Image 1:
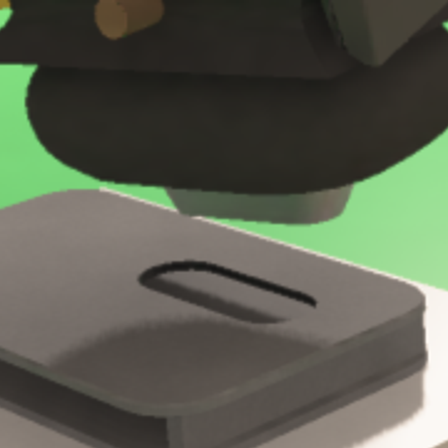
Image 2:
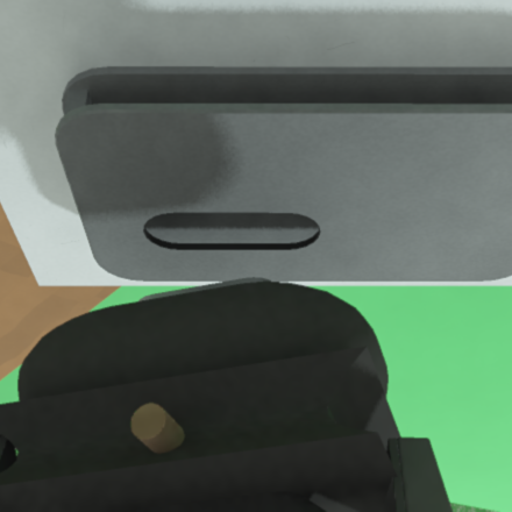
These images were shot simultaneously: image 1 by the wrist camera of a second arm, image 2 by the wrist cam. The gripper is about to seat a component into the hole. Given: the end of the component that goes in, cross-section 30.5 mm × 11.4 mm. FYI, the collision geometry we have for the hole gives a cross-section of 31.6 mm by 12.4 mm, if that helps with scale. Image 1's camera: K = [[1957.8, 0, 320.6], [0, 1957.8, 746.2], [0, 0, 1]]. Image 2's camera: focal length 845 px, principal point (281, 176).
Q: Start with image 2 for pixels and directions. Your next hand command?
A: Swing the component's back end 3.2 degrees left, pivoting on its tip. Roll it 13.9 degrees clockwise, as seen from its back end. Shift the component 4 mm right and 4 mm towards the camera. Then slide it straight in.
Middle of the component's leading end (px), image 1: (259, 209)
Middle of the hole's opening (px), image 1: (225, 290)
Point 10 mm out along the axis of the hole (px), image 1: (218, 220)
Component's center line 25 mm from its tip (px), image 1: (236, 19)
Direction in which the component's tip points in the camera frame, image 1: [0.10, 0.85, 0.52]
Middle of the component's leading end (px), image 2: (207, 298)
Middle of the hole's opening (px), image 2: (232, 232)
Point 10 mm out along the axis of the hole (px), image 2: (230, 281)
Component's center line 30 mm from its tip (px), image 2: (208, 472)
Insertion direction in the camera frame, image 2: [0.00, -0.80, 0.59]
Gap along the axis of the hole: 11 mm
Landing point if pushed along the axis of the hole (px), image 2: (210, 243)
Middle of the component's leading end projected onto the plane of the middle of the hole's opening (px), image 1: (265, 289)
